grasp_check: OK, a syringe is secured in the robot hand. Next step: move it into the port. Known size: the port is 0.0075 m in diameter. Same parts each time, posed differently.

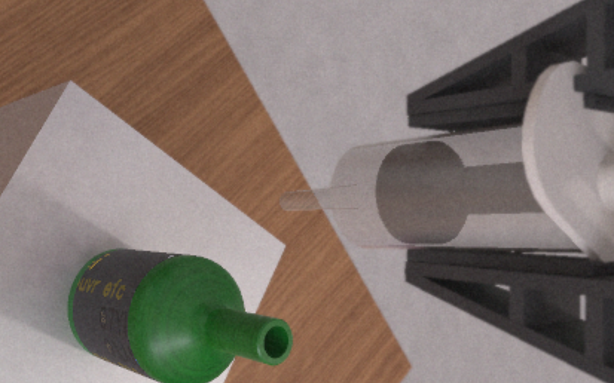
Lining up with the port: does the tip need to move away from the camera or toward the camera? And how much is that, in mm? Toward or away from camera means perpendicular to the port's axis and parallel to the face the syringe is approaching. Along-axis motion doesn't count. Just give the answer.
Away, 7 mm

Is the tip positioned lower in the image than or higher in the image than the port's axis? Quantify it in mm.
Higher, 32 mm

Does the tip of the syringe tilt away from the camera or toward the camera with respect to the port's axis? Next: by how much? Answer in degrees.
0°

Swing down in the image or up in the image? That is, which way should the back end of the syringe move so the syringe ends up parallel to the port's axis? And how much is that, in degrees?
Down, 2°

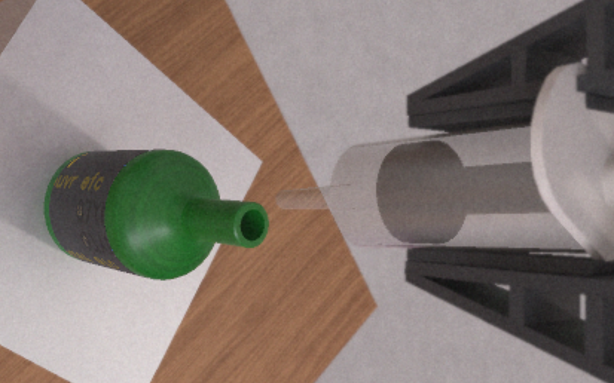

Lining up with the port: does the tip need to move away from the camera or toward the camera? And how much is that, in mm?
Away, 1 mm

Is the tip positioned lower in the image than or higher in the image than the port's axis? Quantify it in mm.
Higher, 6 mm

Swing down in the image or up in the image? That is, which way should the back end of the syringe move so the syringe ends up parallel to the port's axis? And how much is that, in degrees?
Down, 5°

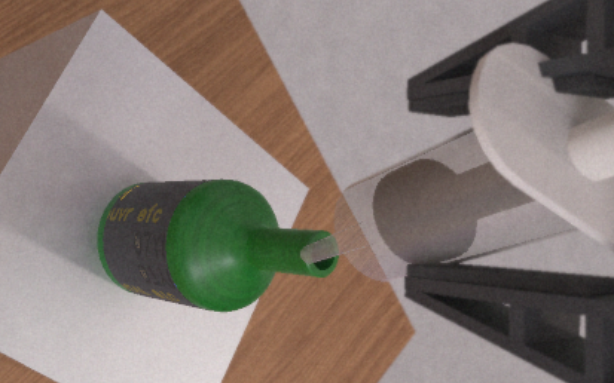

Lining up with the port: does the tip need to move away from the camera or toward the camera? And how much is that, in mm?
Away, 6 mm

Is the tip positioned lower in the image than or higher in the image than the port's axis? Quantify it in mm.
Lower, 1 mm

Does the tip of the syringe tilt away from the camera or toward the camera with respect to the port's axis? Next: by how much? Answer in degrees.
Away, 10°

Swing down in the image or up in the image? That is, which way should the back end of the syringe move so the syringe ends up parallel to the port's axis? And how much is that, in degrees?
Down, 15°

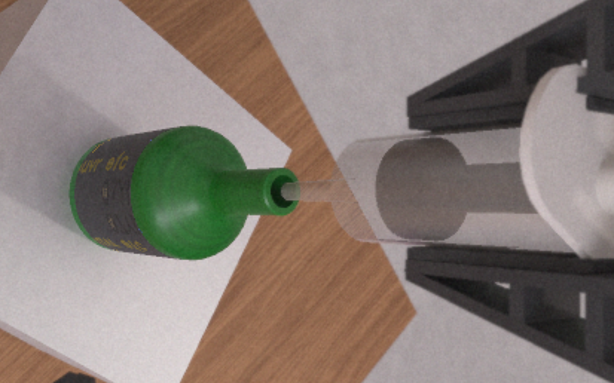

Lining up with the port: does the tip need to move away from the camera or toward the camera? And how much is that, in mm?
0 mm

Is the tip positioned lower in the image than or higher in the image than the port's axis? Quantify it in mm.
0 mm

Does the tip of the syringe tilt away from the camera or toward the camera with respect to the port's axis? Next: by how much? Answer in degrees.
0°

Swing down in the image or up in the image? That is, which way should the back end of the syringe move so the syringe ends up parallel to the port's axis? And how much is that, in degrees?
0°

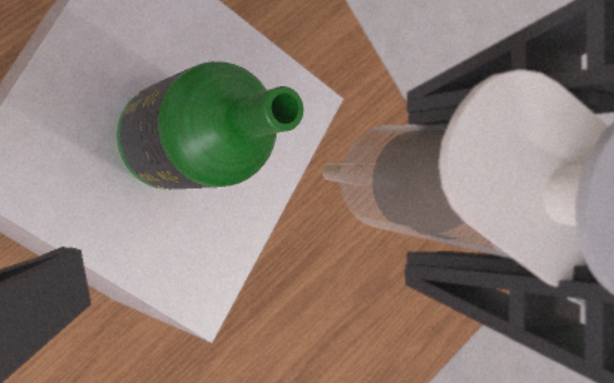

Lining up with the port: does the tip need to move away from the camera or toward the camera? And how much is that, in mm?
Toward, 3 mm

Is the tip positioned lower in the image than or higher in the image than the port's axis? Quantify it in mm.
Lower, 16 mm

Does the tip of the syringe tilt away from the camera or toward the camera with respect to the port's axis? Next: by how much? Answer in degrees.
Away, 7°

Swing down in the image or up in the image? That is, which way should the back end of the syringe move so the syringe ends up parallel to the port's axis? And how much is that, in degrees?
Up, 4°

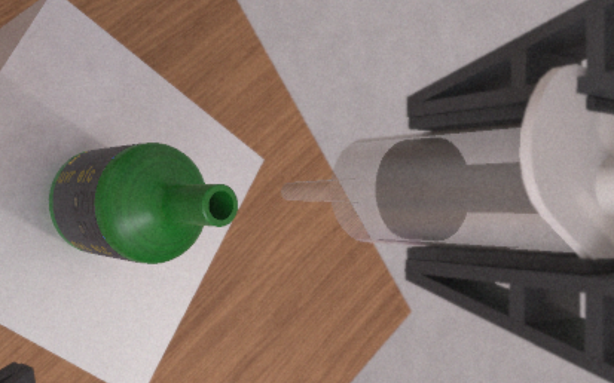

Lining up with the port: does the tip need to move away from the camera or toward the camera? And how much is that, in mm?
Toward, 1 mm

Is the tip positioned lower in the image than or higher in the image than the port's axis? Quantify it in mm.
Higher, 4 mm

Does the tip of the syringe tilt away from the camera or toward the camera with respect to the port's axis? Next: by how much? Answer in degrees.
Toward, 3°

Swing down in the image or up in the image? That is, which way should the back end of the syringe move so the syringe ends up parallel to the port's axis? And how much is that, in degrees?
Down, 1°

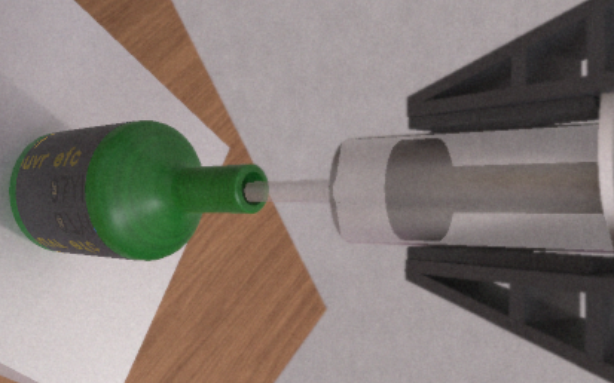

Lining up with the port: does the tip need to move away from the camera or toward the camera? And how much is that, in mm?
Away, 4 mm

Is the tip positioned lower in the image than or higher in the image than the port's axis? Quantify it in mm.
Lower, 1 mm

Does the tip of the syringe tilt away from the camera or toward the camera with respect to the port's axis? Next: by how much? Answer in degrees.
Toward, 10°

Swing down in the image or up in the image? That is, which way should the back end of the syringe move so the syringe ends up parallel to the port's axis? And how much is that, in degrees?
0°

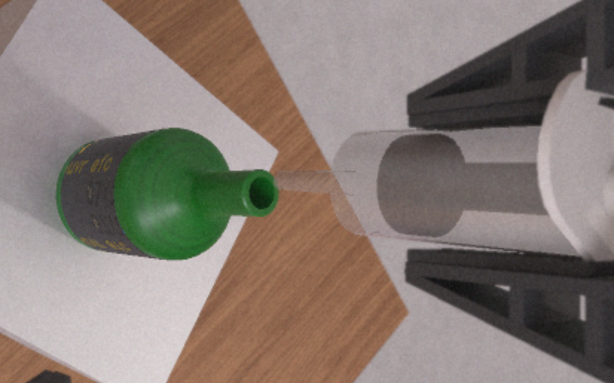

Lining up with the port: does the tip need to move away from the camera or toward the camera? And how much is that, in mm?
0 mm

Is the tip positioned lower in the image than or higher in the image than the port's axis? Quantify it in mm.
Higher, 3 mm

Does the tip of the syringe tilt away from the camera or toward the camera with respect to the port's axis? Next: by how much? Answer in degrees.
Toward, 3°

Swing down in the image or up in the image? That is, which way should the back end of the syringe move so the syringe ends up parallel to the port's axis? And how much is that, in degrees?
Up, 3°
